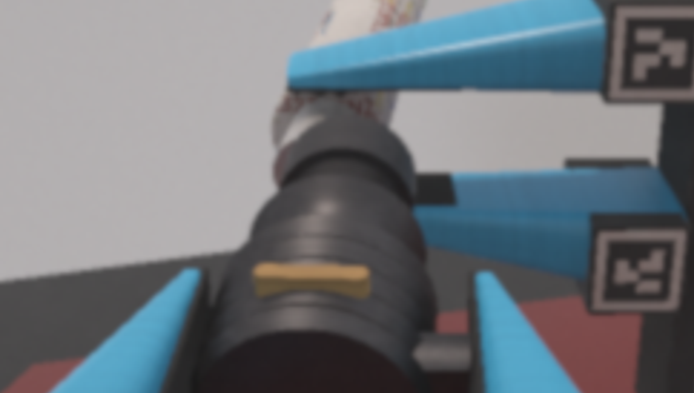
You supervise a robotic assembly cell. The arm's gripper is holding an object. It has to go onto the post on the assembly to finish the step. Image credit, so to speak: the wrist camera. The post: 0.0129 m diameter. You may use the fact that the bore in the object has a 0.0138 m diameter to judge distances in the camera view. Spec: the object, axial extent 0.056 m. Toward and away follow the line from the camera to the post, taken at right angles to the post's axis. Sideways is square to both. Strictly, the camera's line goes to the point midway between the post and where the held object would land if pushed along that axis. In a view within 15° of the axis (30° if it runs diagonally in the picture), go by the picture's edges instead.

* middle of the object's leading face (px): [350, 173]
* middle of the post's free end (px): [312, 174]
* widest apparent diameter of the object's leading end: 131 px
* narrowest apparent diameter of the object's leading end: 114 px
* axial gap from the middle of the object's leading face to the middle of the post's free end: 18 mm
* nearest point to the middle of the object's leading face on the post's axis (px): [293, 219]
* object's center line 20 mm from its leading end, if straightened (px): [332, 229]
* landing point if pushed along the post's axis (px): [365, 130]
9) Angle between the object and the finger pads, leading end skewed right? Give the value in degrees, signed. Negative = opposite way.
2
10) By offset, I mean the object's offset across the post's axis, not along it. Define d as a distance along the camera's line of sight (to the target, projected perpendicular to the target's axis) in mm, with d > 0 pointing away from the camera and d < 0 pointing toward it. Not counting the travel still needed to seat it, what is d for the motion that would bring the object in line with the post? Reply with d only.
10
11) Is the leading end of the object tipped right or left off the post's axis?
left
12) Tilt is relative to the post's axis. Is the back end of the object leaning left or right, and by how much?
Right, 4°
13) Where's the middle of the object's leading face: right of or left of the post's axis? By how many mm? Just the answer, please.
6 mm right
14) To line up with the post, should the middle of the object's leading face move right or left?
left
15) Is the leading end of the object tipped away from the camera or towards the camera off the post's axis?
towards
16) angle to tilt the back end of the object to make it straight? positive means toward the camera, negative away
+6°
